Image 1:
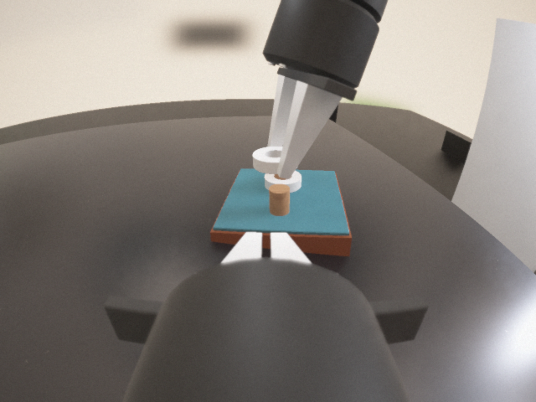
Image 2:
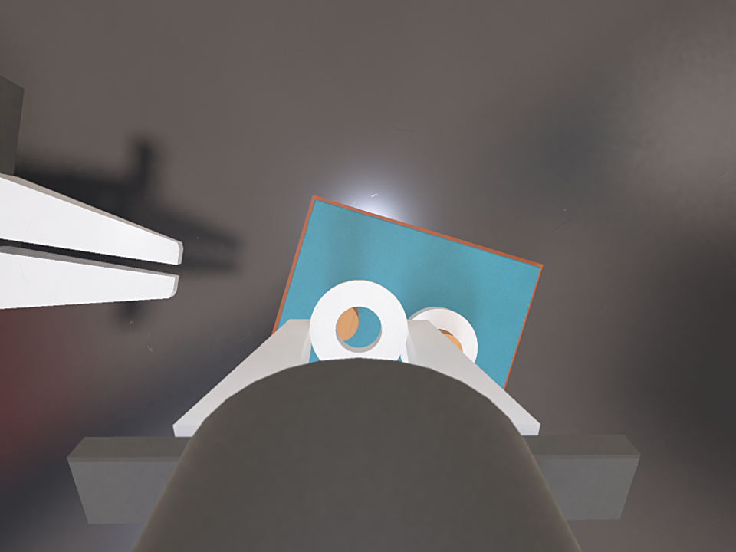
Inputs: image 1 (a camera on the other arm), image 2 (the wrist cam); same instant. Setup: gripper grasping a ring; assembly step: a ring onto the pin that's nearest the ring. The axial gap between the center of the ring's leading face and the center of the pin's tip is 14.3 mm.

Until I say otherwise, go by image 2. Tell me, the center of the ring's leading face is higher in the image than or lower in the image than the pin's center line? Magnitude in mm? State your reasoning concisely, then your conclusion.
Leading end at [358, 325], pin at [339, 322]
Gap along the axis ≈ 14.3 mm
Pushed straight on, it lands at [358, 319]
Its miss has a component of 2.3 px toward the top of the picture
Scale that way ≈ 2.72 px/mm
Offset = 2.3 / 2.72 = 0.8 mm
=> Higher, 0.8 mm

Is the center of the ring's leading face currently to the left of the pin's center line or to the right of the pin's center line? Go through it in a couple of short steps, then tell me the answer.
Leading end at [358, 325], pin at [339, 322]
Gap along the axis ≈ 14.3 mm
Pushed straight on, it lands at [358, 319]
Its miss has a component of 19.8 px right
Scale that way ≈ 2.73 px/mm
Offset = 19.8 / 2.73 = 7.3 mm
=> Right
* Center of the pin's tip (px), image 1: [279, 188]
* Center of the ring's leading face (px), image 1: [275, 165]
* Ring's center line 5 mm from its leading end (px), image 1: [275, 158]
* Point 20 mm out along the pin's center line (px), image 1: [279, 161]
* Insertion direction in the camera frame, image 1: [0.02, 0.86, 0.51]
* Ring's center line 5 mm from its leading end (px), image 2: [358, 328]
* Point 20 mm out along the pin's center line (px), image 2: [335, 331]
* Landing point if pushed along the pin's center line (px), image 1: [275, 183]
